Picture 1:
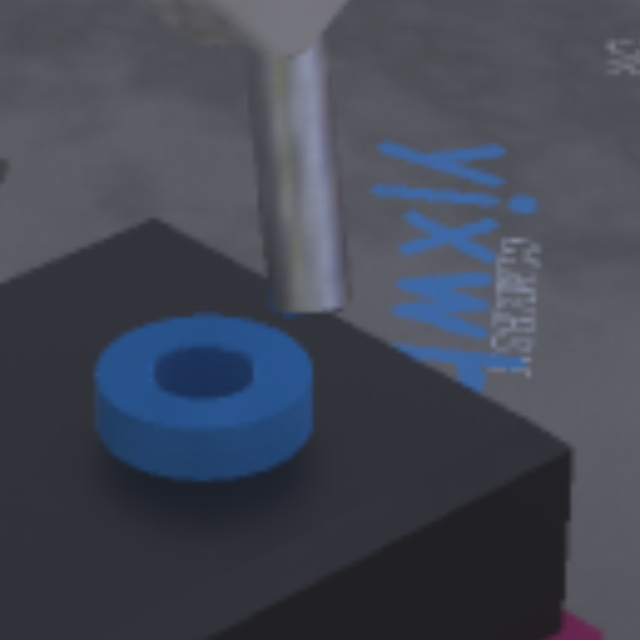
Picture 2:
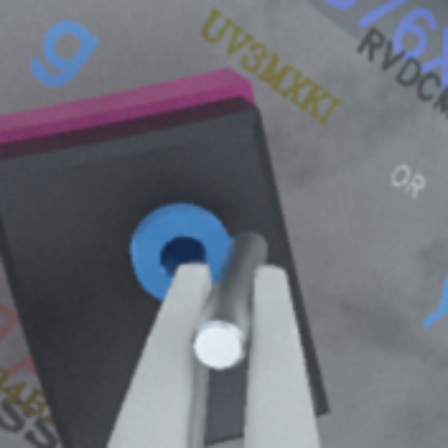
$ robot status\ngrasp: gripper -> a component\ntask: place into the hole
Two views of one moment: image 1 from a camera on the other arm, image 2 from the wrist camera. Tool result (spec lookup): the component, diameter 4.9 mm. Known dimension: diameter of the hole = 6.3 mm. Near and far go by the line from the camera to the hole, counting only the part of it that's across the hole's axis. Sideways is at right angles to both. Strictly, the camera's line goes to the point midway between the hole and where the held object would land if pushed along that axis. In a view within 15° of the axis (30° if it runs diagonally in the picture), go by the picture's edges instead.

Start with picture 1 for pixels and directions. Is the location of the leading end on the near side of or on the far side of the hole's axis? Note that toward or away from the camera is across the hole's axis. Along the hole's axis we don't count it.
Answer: Near side

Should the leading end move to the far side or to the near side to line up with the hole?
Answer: Far side

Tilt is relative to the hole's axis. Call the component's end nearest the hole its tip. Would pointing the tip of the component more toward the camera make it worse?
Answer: Yes

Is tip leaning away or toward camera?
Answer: toward
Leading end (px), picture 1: (311, 308)
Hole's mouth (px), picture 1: (203, 370)
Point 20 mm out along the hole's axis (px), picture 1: (198, 78)
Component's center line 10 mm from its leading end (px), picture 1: (294, 143)
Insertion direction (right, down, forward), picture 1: [0.09, 0.85, 0.52]
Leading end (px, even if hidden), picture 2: (248, 249)
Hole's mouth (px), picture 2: (184, 258)
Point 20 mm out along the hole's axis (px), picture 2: (205, 313)
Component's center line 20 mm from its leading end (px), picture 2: (233, 298)
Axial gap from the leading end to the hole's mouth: 7.1 mm
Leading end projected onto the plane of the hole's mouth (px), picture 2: (238, 233)
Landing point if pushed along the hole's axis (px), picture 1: (310, 410)
